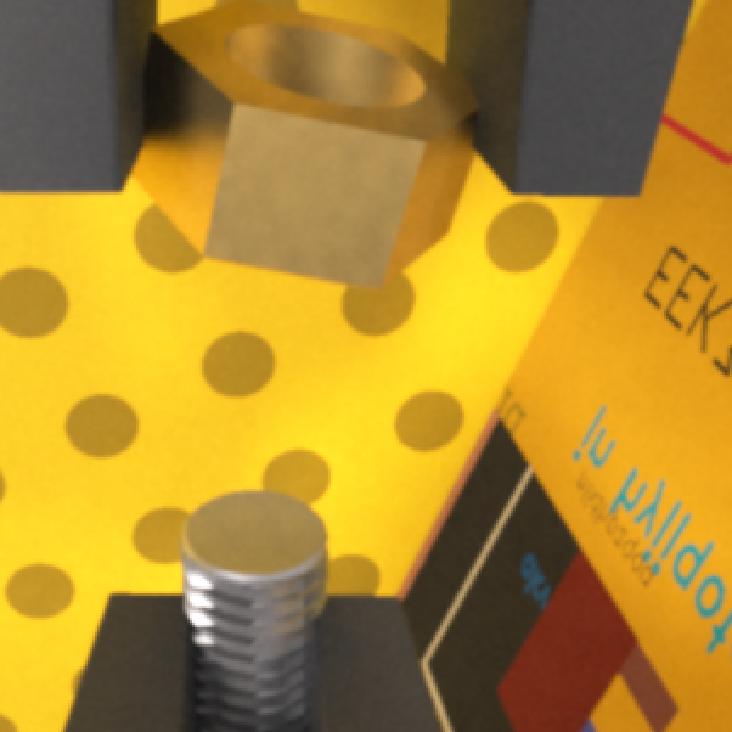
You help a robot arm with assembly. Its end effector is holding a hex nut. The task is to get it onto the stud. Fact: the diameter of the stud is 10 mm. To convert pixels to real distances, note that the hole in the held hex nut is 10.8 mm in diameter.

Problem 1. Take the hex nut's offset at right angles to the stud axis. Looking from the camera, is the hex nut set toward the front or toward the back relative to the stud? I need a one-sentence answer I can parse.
It is set toward the back.
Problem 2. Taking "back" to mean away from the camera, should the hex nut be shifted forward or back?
forward
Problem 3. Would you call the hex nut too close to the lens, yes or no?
No
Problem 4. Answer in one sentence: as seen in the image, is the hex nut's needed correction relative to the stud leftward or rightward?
Its needed correction is leftward.
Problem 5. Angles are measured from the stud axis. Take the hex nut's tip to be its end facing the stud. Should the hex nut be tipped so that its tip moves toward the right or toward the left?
Its tip should move toward the right.
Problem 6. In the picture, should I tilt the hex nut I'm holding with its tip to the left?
No
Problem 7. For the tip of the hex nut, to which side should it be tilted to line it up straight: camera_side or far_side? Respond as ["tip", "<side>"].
["tip", "camera_side"]
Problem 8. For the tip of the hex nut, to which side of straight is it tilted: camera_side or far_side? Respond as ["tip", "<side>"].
["tip", "far_side"]
